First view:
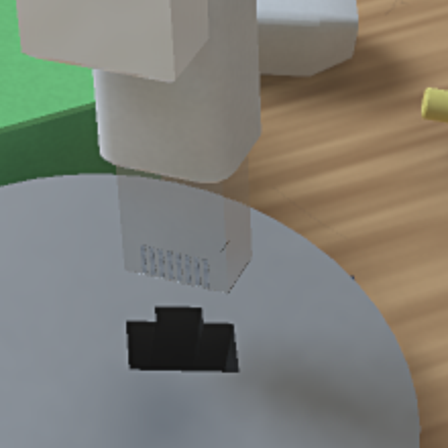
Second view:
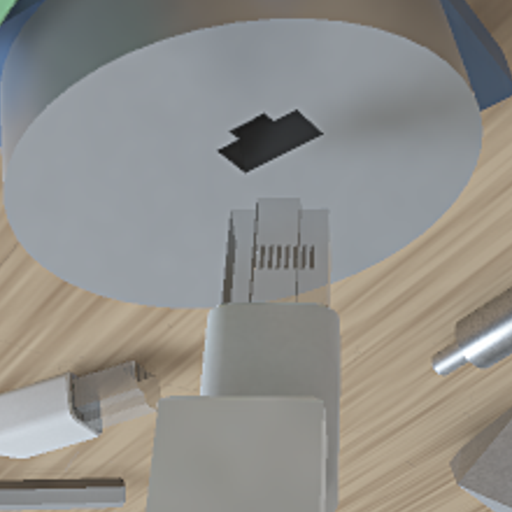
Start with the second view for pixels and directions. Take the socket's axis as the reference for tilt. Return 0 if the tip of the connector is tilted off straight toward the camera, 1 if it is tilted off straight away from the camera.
1

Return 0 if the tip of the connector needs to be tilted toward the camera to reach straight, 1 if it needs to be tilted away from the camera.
0

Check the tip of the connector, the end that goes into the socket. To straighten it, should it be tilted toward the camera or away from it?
Toward the camera

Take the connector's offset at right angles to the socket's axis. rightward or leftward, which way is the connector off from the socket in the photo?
leftward

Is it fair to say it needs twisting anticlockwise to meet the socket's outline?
Yes

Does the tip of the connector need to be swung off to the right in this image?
No.

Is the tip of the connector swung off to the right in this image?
Yes.
